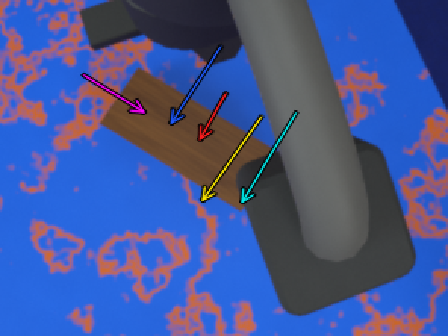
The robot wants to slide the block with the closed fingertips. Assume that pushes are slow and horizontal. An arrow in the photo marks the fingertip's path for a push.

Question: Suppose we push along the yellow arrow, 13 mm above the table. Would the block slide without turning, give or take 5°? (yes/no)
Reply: no

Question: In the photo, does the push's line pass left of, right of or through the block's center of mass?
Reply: Right of it

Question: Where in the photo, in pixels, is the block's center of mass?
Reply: (190, 140)

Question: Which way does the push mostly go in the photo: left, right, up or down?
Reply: down

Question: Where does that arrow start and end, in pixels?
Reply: From (261, 116) to (202, 200)
